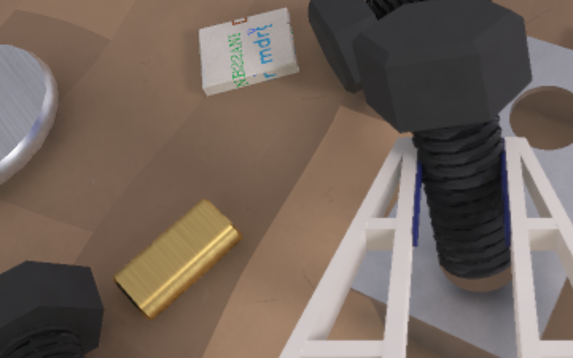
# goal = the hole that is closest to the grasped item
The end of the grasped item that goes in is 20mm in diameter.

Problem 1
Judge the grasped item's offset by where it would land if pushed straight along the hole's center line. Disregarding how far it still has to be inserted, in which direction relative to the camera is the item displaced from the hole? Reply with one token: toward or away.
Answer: toward
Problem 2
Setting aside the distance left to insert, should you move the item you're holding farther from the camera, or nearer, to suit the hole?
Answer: Farther
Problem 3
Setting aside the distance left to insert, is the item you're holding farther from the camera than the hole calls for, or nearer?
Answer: Nearer
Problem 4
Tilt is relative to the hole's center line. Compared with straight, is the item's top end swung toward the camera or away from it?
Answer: The top end is swung away from the camera.
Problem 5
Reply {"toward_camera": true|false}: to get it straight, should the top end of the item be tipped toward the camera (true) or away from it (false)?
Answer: {"toward_camera": true}
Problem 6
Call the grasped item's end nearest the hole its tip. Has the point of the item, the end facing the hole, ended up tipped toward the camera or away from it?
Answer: Toward the camera
